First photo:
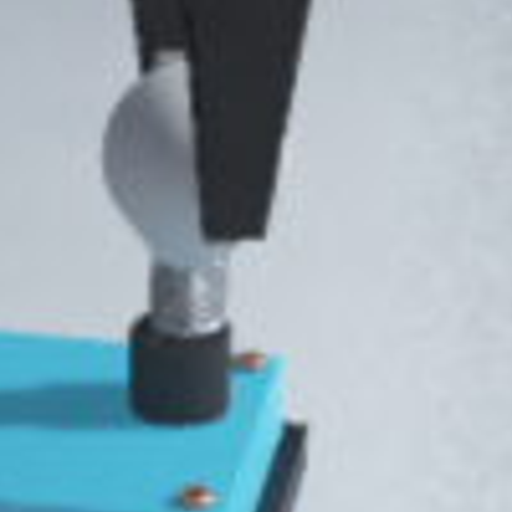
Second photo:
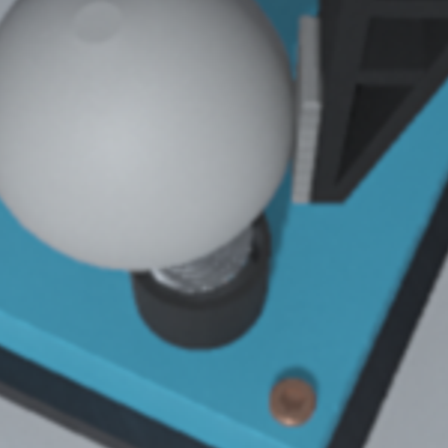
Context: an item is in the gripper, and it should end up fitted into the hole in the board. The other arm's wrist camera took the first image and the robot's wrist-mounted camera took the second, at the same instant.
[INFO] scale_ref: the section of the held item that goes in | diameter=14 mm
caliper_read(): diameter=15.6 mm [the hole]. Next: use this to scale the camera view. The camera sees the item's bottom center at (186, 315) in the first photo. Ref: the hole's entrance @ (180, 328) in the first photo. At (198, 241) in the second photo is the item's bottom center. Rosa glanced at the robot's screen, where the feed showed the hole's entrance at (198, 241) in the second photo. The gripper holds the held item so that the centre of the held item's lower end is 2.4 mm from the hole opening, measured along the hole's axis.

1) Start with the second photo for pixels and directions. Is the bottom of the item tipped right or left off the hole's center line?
Right

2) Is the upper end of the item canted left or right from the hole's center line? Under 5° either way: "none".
Left

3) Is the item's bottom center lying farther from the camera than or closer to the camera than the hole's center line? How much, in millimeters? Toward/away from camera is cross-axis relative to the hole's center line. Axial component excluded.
Closer, 1.1 mm
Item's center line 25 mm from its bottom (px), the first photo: (193, 193)
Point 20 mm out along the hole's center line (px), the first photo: (181, 223)
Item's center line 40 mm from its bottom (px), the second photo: (119, 70)
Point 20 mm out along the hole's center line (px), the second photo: (194, 167)
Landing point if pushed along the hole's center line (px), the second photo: (198, 249)
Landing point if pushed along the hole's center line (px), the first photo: (186, 327)
